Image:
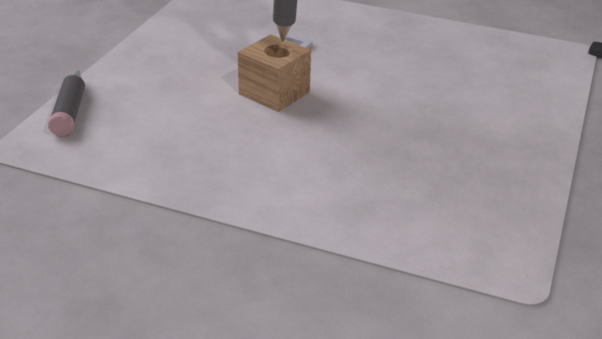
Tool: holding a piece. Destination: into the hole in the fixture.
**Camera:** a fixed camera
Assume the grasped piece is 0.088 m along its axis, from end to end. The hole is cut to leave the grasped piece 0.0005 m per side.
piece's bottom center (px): (282, 40)
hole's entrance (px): (278, 50)
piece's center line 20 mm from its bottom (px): (284, 21)
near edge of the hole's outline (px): (278, 56)
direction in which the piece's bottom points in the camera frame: [-0.07, 0.64, 0.76]
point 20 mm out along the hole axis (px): (278, 28)
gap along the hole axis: 10.0 mm
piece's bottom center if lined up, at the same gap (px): (278, 39)
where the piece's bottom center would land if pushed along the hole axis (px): (282, 51)

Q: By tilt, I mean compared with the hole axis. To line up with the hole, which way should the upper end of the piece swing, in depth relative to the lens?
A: Away from the lens

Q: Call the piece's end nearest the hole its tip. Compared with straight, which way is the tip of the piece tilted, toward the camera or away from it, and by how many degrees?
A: Away from the camera, 14°
